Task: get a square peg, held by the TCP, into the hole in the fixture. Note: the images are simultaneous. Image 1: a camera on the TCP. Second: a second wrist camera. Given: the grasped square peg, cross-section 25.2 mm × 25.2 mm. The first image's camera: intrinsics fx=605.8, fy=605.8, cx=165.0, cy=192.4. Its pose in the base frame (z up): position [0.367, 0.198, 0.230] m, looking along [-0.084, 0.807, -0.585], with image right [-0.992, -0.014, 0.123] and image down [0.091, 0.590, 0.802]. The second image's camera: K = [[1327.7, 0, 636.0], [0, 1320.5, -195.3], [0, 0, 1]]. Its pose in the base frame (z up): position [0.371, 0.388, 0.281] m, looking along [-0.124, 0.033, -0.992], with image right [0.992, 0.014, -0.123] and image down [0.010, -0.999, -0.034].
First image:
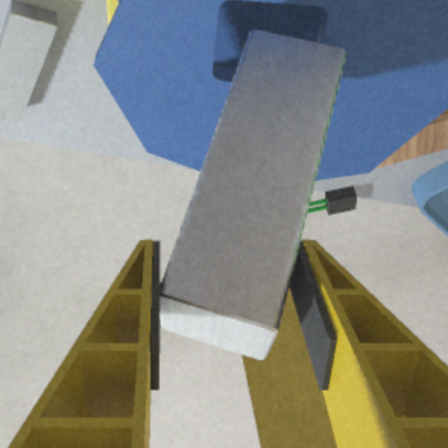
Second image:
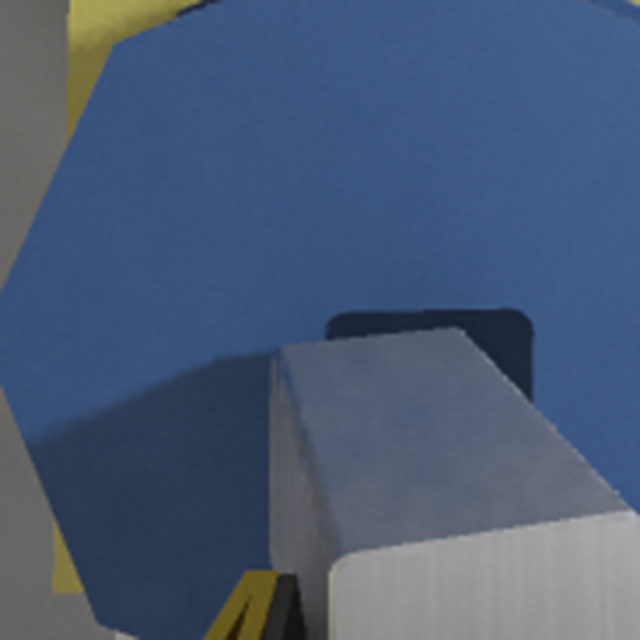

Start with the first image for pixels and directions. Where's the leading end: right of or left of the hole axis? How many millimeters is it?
6.7 mm right

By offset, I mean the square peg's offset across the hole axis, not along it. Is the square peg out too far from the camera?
Yes

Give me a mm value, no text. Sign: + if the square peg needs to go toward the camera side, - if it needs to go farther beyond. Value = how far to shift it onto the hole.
2.0

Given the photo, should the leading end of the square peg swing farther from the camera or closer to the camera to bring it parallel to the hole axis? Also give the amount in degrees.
6° farther

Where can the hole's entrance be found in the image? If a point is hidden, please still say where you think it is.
(266, 46)

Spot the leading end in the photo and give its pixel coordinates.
(291, 69)

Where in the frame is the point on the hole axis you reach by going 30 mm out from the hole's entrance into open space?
(265, 125)

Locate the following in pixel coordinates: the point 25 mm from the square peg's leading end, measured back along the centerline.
(269, 143)

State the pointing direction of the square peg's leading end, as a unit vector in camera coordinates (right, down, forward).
[0.32, -0.84, 0.44]

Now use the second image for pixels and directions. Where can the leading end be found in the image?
(370, 436)

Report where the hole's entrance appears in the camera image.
(426, 416)

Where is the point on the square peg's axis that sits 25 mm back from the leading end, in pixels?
(398, 499)

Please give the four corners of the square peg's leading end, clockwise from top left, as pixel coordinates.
(275, 349), (460, 330), (463, 522), (272, 551)

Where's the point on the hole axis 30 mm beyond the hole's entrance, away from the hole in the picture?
(414, 529)

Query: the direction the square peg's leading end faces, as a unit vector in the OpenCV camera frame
[-0.32, 0.17, 0.93]

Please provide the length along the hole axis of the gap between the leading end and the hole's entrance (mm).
7.7

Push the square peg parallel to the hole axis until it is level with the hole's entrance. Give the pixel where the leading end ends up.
(375, 411)

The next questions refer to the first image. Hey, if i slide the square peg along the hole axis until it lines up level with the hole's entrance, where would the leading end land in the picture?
(291, 51)
